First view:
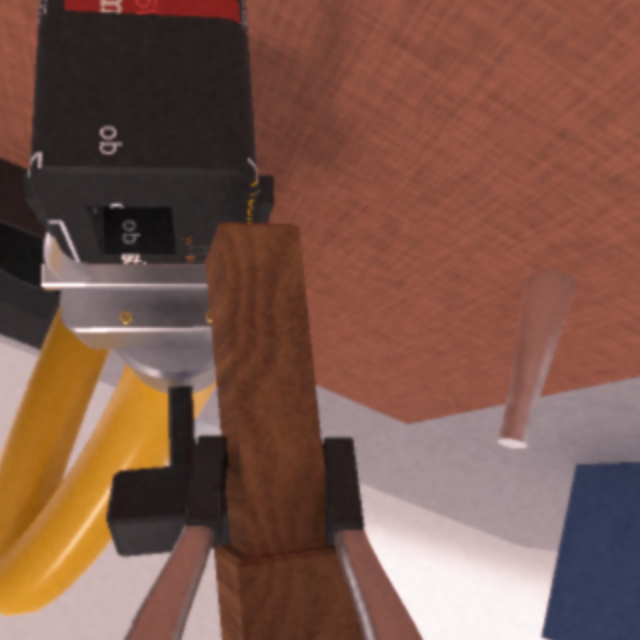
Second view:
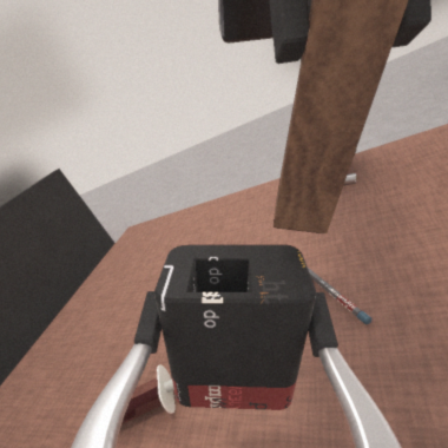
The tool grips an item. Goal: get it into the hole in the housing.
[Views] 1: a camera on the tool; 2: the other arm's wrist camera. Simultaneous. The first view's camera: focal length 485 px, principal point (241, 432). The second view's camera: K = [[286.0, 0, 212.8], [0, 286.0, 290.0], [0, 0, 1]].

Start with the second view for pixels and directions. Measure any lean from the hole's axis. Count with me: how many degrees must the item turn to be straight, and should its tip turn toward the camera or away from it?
8 degrees, toward the camera.
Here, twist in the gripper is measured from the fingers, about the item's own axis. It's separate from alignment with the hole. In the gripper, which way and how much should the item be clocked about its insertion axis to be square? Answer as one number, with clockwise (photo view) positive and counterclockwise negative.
-17°
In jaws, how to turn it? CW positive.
-17°
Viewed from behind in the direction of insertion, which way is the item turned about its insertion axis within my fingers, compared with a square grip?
Clockwise
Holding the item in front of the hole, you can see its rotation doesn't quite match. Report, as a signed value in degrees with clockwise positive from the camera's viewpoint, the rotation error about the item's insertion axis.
+8 degrees
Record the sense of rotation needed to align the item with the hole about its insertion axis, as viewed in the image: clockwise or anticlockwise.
anticlockwise
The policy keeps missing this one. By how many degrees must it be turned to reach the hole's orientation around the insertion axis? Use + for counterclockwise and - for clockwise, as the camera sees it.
8°
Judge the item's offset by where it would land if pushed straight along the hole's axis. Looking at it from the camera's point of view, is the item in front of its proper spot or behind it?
behind
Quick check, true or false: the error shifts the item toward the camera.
False
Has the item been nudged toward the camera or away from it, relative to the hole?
Away from it
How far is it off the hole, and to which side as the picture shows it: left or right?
25.6 mm to the right
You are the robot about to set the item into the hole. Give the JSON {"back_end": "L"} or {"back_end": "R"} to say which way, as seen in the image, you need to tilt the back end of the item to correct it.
{"back_end": "L"}
